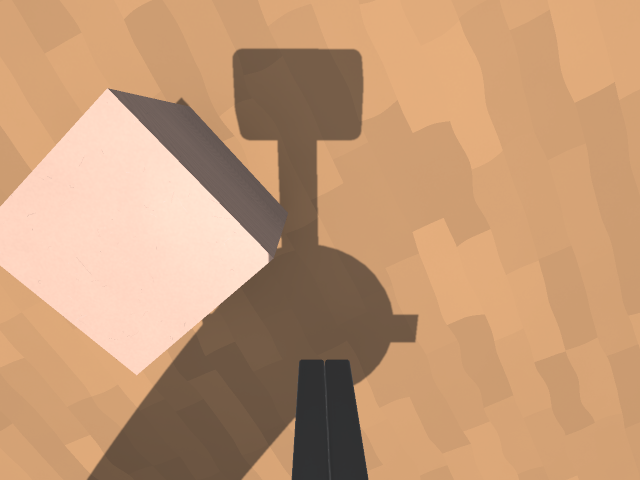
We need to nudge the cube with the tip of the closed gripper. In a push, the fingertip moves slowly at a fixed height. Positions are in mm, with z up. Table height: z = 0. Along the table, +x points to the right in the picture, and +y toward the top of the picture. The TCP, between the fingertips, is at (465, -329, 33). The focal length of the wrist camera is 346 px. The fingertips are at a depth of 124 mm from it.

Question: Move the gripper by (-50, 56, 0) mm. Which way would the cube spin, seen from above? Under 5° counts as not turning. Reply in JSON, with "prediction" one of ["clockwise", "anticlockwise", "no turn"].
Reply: {"prediction": "no turn"}

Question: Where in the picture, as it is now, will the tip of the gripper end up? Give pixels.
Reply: (161, 233)

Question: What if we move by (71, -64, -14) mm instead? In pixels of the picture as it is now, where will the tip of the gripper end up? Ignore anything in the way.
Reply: (477, 477)
